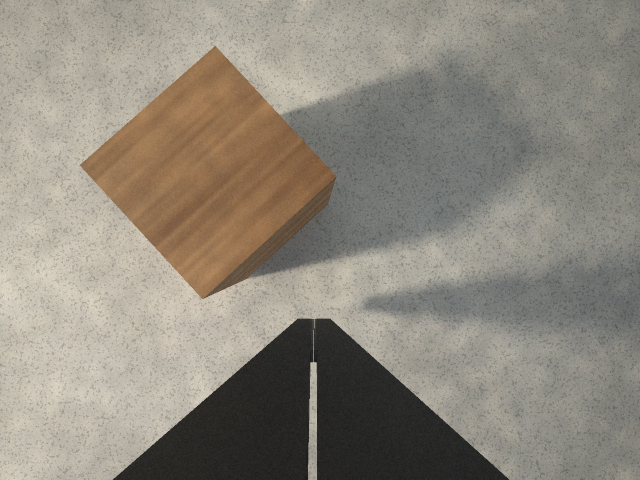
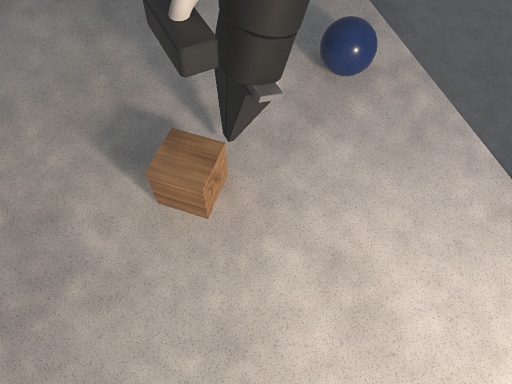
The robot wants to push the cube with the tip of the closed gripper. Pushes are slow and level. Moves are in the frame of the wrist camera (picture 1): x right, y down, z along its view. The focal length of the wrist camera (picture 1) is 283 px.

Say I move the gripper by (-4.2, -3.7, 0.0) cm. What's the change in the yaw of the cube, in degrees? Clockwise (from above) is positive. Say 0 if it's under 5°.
36
